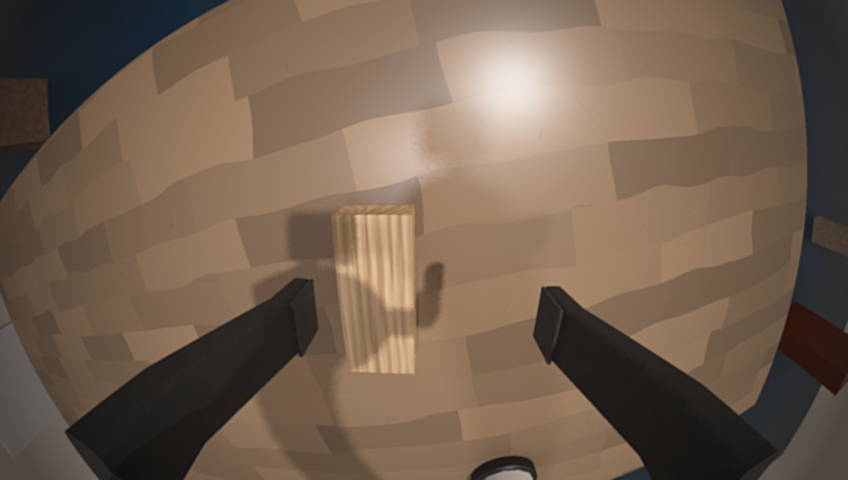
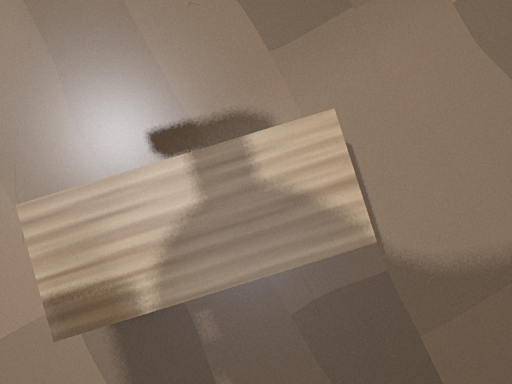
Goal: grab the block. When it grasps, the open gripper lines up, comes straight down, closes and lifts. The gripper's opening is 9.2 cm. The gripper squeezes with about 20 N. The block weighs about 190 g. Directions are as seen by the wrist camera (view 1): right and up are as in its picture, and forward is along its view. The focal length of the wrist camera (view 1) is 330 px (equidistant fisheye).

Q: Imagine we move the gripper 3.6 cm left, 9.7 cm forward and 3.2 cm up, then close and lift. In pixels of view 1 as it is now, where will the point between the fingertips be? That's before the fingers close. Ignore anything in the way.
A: (373, 234)

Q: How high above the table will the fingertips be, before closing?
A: 4.6 cm

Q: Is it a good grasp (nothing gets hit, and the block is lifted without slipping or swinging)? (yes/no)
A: no
